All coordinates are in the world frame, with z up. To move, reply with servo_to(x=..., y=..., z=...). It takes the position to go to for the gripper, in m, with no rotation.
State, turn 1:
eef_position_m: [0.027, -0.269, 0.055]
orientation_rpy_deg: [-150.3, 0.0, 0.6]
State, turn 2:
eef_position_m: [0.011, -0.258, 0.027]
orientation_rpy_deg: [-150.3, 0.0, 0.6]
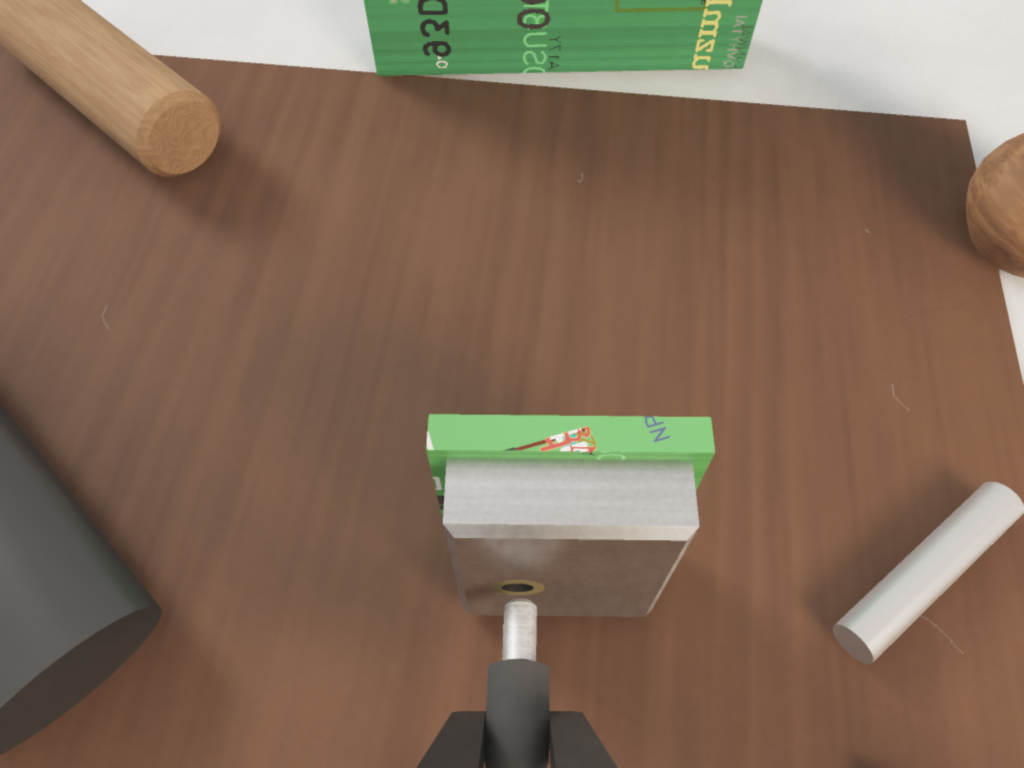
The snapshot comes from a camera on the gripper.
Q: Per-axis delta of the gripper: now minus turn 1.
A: [-0.016, 0.011, -0.028]
